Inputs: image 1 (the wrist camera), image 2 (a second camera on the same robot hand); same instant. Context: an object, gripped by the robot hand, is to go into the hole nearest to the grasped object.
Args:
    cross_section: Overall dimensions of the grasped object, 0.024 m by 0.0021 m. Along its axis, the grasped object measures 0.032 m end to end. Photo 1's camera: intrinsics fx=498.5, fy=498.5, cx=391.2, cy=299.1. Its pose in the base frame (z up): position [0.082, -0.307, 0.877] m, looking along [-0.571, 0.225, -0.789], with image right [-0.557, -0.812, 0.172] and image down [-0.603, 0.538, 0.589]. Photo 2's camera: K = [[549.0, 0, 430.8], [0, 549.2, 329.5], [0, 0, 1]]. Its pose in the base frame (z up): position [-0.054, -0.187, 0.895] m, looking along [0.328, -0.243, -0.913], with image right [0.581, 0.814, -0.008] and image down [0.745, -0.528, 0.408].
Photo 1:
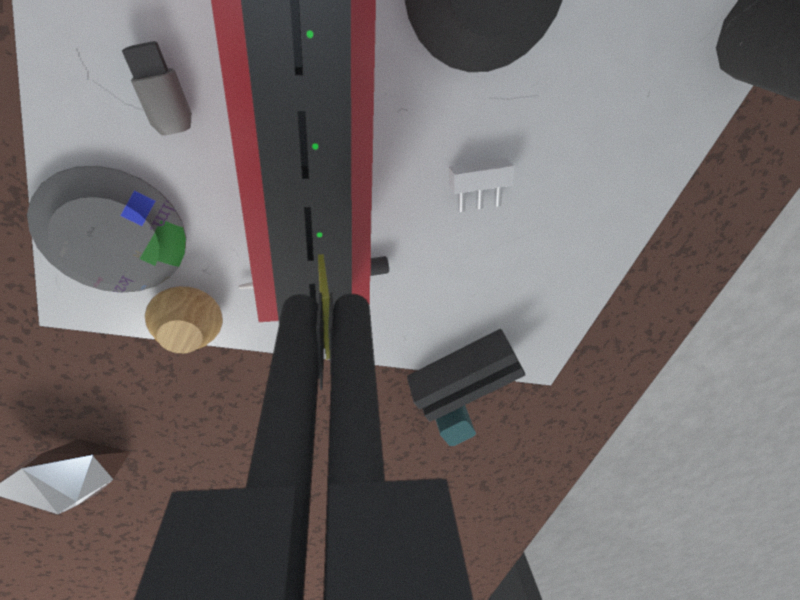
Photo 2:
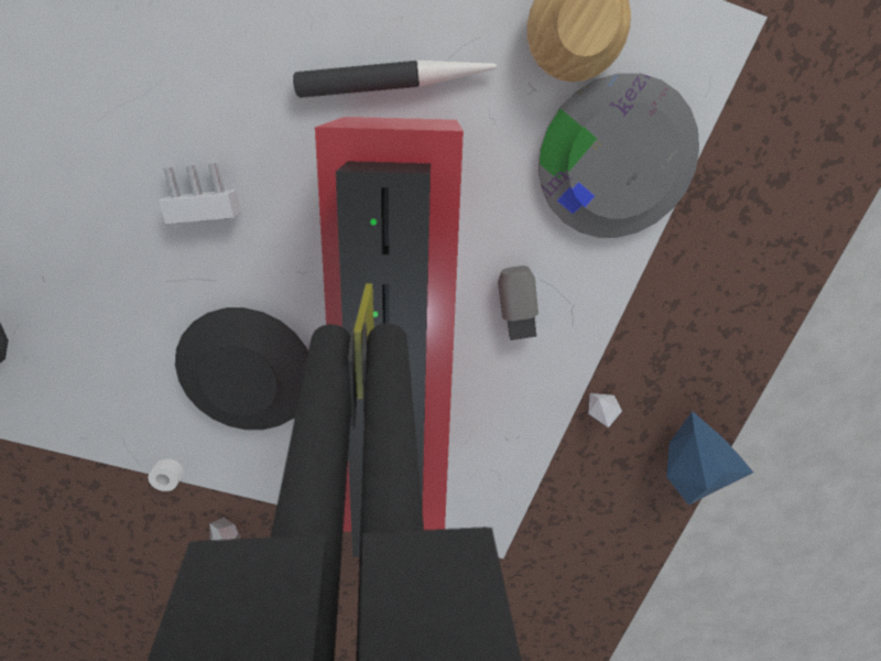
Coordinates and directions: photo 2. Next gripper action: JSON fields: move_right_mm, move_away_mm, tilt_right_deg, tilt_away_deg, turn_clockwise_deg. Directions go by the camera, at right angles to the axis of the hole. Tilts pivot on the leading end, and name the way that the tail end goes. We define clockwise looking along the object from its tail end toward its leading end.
{"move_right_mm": 5.4, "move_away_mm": 7.6, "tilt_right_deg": -2, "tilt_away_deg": -6, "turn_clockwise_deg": 0}
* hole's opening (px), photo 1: (309, 234)
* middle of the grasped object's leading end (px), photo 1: (322, 282)
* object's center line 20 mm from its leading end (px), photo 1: (325, 310)
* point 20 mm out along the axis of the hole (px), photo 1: (311, 261)
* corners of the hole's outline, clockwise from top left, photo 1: (303, 207), (310, 206), (314, 260), (307, 261)
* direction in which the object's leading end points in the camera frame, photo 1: [-0.17, -0.50, 0.85]
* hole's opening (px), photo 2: (385, 314)
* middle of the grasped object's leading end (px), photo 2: (370, 314)
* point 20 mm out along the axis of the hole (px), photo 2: (381, 335)
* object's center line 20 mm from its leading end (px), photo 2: (363, 345)
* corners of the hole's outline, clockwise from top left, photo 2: (382, 284), (389, 284), (389, 343), (382, 342)
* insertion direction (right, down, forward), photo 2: [0.01, -0.41, 0.91]
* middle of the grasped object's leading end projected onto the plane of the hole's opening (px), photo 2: (376, 292)
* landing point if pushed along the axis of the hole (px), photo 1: (318, 253)

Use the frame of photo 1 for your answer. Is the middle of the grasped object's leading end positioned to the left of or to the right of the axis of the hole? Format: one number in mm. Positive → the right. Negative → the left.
3

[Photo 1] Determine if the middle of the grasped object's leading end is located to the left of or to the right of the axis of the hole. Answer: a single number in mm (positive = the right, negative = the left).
3

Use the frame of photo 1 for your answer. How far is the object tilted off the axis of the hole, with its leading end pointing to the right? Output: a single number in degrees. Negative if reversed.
0
